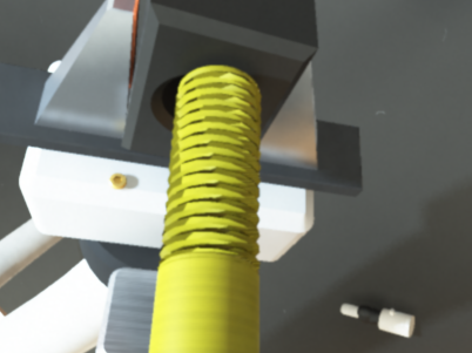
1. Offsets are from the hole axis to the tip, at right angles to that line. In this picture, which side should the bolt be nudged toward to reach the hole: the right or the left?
It should be nudged toward the left.
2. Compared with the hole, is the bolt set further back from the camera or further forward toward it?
Further forward
